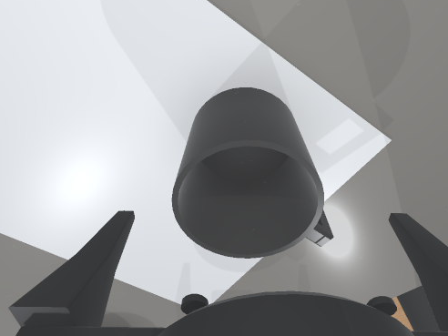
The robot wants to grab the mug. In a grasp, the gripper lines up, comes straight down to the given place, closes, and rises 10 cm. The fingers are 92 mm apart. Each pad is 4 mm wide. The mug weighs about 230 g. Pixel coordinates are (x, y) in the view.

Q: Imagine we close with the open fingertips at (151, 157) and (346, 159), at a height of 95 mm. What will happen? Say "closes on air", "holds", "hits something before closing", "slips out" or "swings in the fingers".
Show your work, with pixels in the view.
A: Way in: clear.
Between the pads: nothing. They close 10 mm short of it.
Answer: closes on air
